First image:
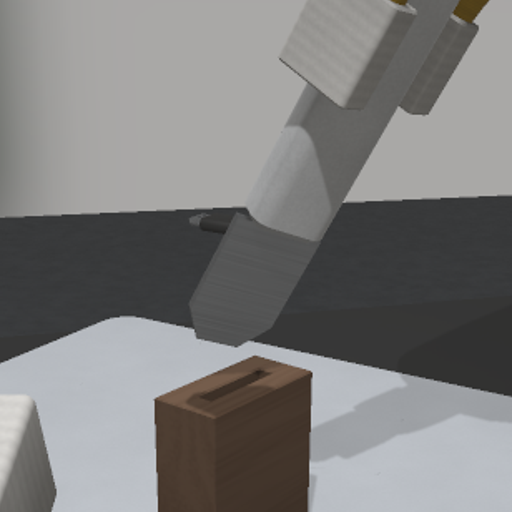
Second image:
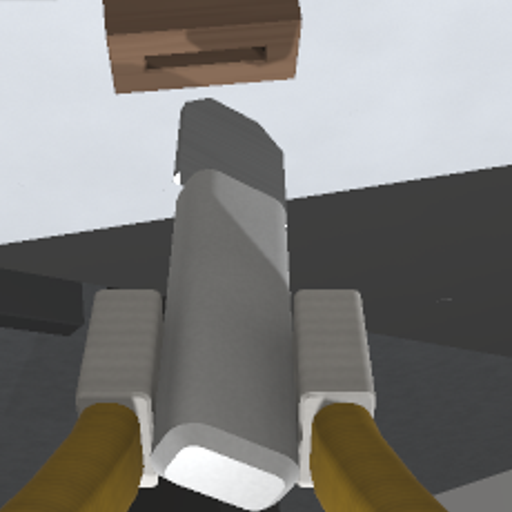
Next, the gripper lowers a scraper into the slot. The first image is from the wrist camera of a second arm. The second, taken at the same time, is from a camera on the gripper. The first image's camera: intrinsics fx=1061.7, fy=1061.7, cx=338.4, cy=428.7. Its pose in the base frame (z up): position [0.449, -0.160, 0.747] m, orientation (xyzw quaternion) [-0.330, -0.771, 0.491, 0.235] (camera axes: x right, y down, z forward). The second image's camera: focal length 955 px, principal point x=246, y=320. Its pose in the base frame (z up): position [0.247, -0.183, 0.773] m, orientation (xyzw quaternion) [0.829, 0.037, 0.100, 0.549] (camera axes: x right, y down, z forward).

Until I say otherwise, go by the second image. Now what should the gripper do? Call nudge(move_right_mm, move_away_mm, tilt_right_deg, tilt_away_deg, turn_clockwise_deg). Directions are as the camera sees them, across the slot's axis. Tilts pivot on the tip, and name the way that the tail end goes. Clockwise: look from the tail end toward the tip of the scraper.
nudge(-4.2, -2.9, 5, 28, -30)

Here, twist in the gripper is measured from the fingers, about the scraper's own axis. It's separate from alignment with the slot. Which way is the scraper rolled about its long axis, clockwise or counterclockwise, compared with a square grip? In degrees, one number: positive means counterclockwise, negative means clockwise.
-30

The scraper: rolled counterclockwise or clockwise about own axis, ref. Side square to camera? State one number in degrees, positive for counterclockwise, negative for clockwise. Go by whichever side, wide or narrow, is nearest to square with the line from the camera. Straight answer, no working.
-28
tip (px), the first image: x=216, y=341
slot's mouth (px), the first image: x=236, y=383
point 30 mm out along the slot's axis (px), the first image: x=236, y=265
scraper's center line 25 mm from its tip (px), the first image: x=262, y=258
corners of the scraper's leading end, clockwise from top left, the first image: x=195, y=335, x=235, y=344, x=237, y=347, x=196, y=338
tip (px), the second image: x=233, y=112
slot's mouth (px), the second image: x=205, y=59
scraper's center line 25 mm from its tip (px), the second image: x=231, y=177
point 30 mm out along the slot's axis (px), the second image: x=222, y=185
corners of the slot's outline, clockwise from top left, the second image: x=144, y=57, x=265, y=47, x=264, y=61, x=146, y=71
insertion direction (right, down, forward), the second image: [-0.13, -0.92, 0.38]
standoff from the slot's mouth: 11.6 mm
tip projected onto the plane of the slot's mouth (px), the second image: x=226, y=65
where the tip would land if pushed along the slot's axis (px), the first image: x=216, y=386

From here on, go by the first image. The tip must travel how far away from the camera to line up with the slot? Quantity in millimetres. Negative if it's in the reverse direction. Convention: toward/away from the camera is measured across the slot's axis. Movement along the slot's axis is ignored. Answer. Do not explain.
1.8

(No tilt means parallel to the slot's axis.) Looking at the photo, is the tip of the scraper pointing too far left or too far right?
It's pointing too far left.

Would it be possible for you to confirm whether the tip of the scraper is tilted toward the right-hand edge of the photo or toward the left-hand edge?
It is tilted toward the left-hand edge.
